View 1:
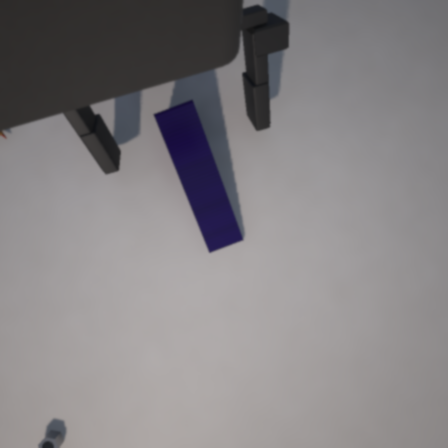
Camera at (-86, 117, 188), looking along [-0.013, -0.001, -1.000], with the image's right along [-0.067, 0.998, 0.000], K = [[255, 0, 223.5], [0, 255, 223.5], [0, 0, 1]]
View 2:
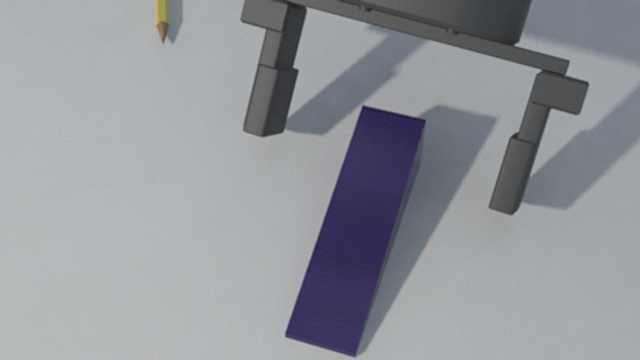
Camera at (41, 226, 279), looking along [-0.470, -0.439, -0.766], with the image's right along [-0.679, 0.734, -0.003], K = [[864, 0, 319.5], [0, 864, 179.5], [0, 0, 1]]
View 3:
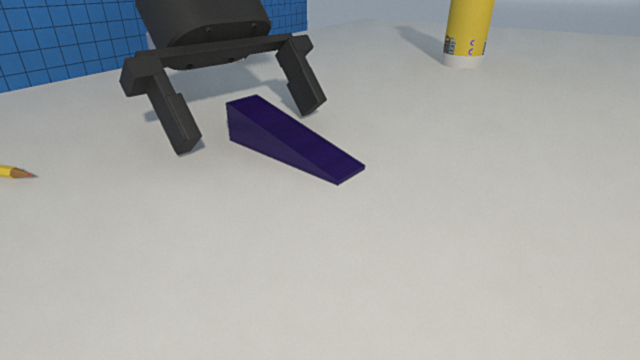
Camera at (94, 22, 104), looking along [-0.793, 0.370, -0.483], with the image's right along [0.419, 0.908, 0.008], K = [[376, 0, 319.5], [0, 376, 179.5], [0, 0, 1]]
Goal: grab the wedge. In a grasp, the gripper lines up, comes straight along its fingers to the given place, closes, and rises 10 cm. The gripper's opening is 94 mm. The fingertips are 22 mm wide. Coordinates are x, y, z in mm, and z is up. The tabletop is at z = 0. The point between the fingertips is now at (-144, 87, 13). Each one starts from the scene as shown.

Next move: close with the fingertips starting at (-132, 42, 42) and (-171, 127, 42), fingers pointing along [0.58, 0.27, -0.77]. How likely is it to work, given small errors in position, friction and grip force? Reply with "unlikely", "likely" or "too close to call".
unlikely

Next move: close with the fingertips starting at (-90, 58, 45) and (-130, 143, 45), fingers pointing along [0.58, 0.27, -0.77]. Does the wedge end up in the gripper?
No
